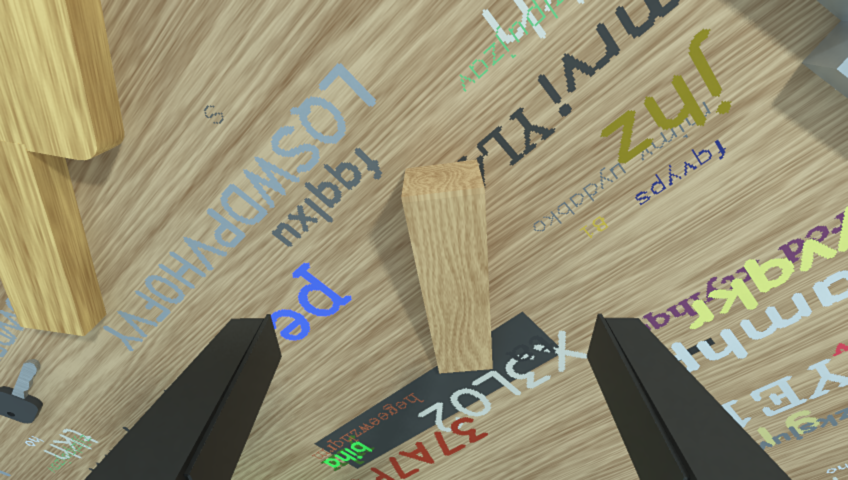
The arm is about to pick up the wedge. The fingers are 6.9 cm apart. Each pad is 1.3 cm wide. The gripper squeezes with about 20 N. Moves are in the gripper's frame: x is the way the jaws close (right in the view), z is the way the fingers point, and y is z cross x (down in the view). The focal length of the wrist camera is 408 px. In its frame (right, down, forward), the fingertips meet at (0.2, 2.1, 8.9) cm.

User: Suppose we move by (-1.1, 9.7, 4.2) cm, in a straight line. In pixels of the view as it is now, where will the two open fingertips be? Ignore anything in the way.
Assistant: (329, 433) and (489, 433)

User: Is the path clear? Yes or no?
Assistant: Yes

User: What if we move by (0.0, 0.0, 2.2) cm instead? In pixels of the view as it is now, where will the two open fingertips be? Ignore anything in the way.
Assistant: (303, 277) and (562, 276)

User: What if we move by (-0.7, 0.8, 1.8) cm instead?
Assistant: (277, 310) and (535, 310)

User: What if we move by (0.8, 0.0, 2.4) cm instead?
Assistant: (335, 271) and (590, 270)

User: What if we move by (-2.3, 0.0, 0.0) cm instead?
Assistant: (173, 335) and (484, 335)

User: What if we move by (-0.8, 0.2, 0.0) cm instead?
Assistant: (241, 342) and (551, 341)

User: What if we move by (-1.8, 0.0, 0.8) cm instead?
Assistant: (213, 313) and (504, 312)

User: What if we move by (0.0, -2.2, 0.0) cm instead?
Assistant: (254, 252) and (613, 250)
